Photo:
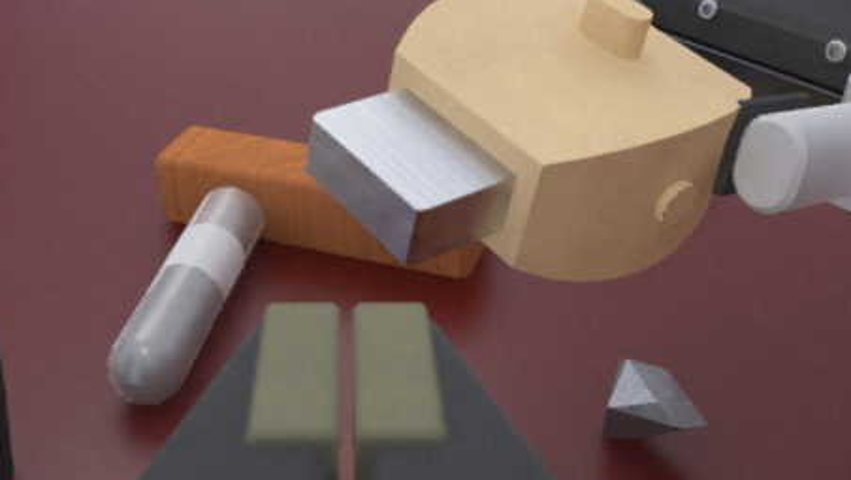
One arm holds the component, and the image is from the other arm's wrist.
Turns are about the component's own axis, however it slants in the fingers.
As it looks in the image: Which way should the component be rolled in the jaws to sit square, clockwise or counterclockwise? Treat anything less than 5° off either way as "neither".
Counterclockwise
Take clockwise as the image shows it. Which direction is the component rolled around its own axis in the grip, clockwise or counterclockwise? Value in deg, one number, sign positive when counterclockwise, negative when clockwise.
-11.8
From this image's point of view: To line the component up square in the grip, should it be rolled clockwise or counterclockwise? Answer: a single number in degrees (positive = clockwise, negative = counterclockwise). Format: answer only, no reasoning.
-11.8
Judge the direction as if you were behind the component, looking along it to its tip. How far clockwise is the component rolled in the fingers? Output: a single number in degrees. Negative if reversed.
-11.8
